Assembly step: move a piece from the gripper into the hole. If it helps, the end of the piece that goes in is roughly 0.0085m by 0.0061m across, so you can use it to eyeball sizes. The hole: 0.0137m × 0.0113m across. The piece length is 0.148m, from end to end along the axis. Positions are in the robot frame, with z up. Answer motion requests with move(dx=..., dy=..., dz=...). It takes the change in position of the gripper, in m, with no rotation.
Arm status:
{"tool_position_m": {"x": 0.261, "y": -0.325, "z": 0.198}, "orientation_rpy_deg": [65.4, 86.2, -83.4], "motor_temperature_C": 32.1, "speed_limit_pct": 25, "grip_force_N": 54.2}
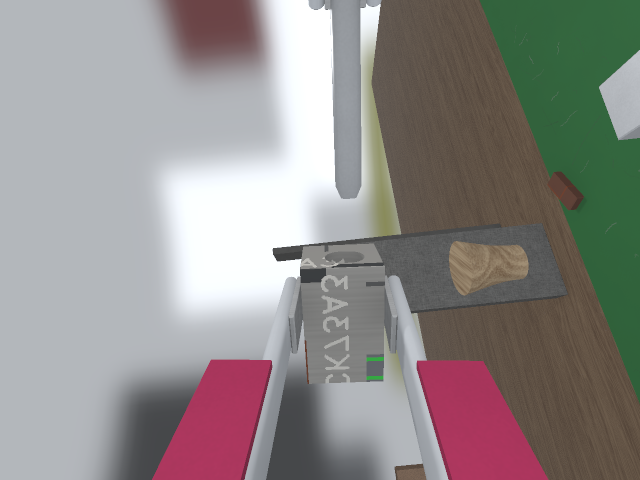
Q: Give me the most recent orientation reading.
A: [65.4, 86.2, -83.4]

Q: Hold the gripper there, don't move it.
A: move(dx=0.000, dy=0.000, dz=0.000)
